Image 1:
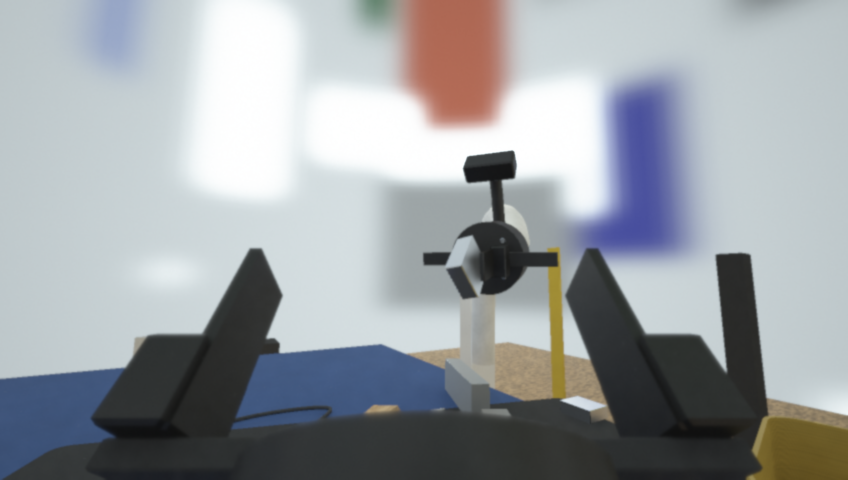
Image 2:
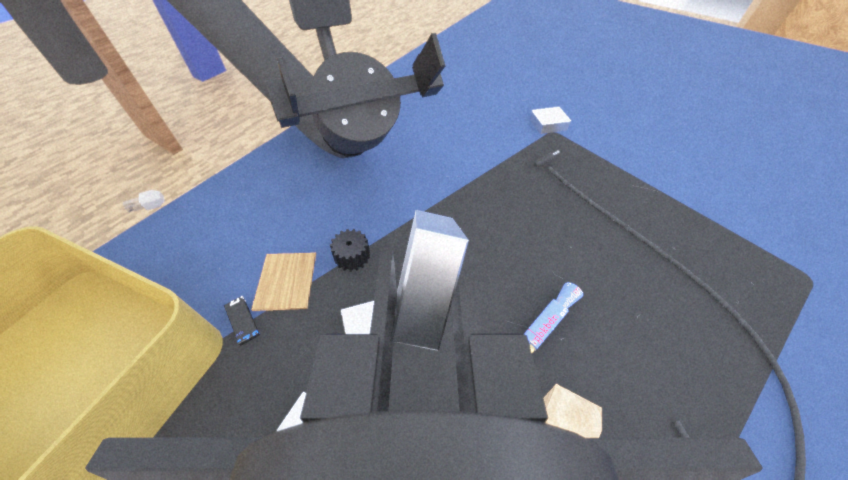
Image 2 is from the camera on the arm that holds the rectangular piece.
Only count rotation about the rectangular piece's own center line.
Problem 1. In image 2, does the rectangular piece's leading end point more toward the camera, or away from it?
Away
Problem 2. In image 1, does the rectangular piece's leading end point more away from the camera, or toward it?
Toward
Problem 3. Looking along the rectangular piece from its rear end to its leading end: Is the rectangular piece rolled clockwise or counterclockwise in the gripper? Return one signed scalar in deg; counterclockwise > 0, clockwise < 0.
-13
